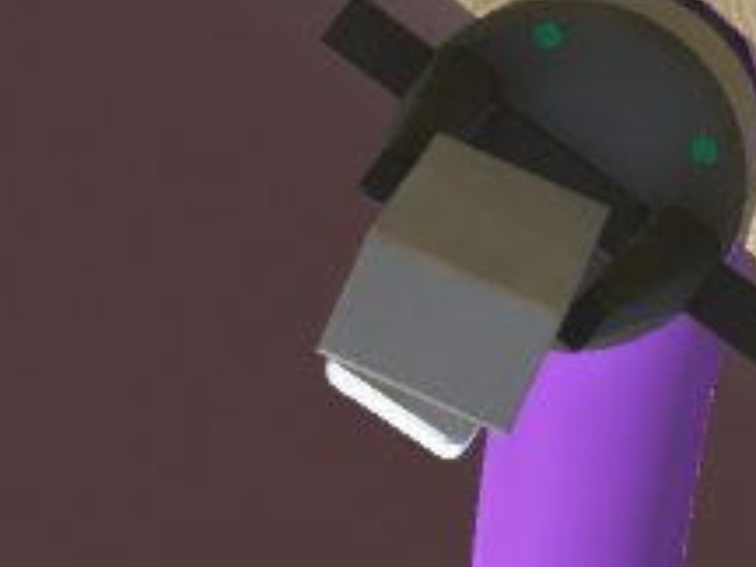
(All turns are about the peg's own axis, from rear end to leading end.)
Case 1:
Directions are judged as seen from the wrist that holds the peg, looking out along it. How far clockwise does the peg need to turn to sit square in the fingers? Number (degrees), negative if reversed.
-12
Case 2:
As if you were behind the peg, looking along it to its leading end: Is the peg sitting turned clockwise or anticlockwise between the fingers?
Clockwise
